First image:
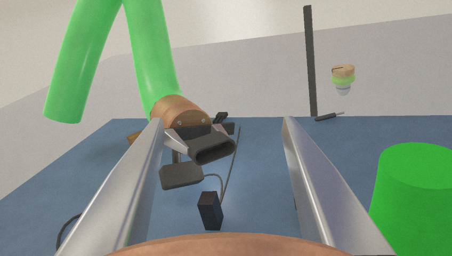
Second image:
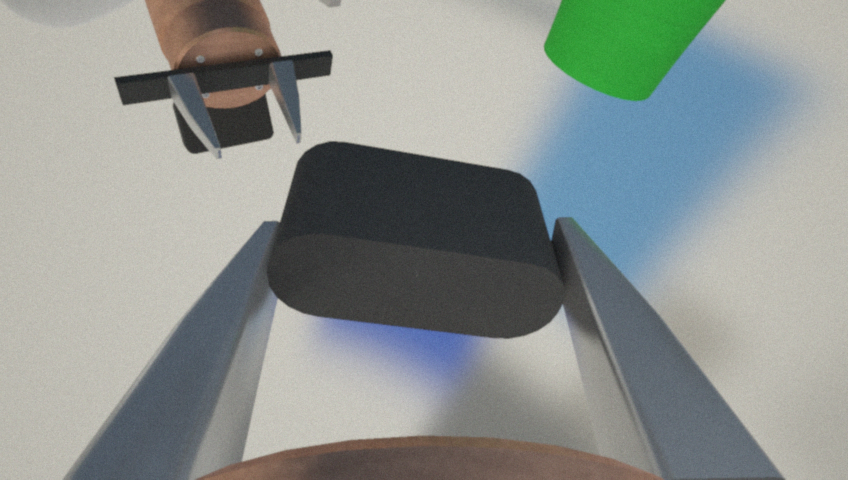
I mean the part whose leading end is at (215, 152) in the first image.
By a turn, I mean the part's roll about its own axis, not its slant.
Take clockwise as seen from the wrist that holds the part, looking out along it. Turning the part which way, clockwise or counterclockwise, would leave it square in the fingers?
counterclockwise
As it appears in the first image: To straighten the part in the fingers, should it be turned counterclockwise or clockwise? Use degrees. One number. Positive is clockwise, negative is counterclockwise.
12
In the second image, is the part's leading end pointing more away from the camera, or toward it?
away
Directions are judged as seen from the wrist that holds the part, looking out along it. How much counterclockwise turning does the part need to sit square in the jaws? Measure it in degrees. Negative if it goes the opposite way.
12
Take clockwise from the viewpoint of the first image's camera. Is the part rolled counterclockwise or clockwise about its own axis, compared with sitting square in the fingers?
counterclockwise
